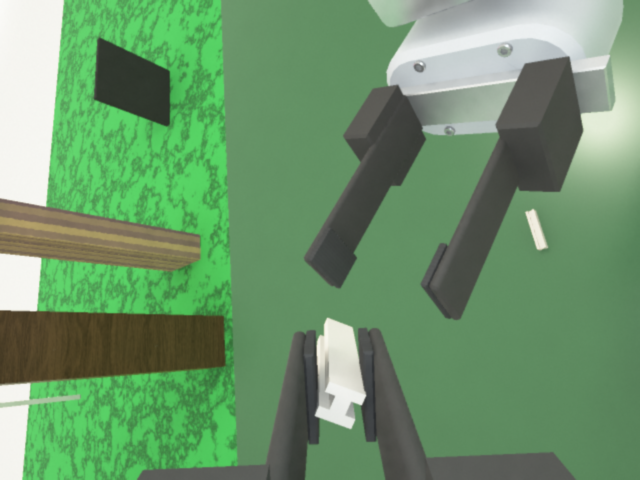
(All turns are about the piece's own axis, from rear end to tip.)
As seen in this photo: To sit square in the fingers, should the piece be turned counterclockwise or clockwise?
counterclockwise
